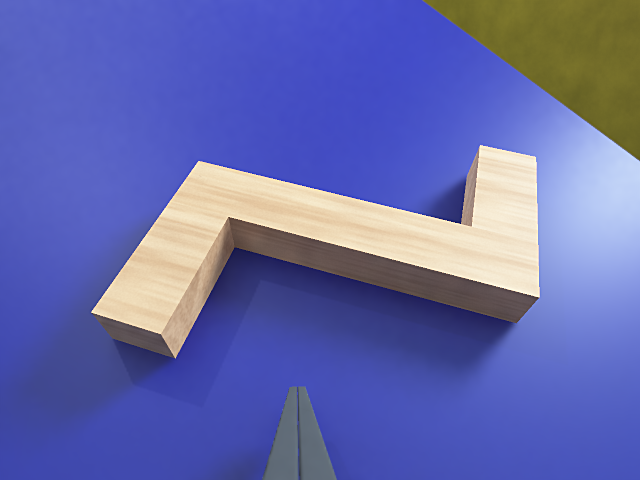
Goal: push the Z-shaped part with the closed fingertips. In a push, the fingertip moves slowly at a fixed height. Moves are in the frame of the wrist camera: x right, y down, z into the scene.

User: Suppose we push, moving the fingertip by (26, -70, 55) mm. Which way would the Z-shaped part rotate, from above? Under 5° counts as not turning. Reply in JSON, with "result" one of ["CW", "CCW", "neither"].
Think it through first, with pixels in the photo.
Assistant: The push goes from (297, 398) to (356, 215).
In the photo, it goes mostly up.
The center of mass is at (348, 237).
The push's line passes through the center of mass.
Pushing up, through the center of mass, slides it with almost no turn.
Answer: {"result": "neither"}
